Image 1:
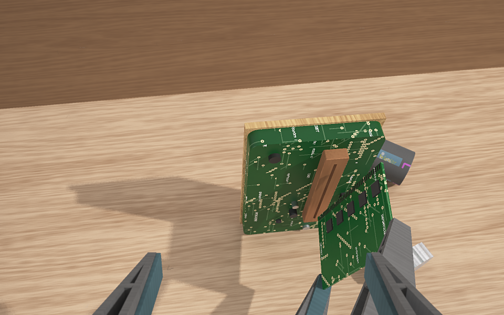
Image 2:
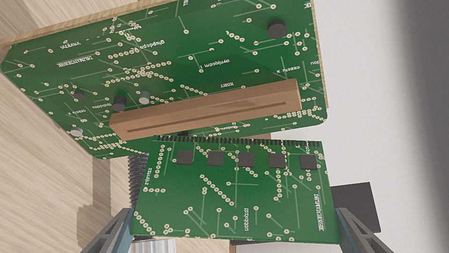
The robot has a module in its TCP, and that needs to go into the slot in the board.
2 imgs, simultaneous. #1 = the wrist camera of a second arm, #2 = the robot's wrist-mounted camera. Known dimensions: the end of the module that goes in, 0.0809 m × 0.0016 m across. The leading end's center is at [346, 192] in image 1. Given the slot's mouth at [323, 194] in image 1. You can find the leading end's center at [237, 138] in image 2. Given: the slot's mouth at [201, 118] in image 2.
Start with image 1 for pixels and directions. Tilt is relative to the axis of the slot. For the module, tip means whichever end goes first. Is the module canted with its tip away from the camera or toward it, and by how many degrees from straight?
Tip away from the camera, 3°

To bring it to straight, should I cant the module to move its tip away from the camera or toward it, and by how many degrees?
Tip toward the camera, 3°

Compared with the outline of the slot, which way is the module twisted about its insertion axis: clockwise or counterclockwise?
It's twisted clockwise.

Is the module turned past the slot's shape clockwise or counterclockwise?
clockwise

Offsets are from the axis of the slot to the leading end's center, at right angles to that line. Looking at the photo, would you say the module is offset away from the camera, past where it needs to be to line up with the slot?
No

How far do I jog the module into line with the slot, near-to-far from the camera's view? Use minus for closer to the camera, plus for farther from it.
+10 mm

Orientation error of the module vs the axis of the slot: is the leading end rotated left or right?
Right

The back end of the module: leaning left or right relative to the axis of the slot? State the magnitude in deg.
Left, 7°

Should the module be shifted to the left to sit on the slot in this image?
Yes

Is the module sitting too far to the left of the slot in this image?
No
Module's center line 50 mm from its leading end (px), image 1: [355, 266]
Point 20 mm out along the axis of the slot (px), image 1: [329, 221]
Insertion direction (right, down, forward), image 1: [-0.12, -0.85, 0.52]
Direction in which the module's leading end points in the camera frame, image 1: [0.02, -0.84, 0.54]
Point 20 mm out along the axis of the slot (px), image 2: [199, 153]
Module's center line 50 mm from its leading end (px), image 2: [234, 232]
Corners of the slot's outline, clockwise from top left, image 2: [128, 130], [281, 102], [282, 104], [130, 132]
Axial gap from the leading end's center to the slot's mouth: 7 mm
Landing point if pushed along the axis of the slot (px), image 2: [237, 127]
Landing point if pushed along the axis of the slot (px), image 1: [344, 183]
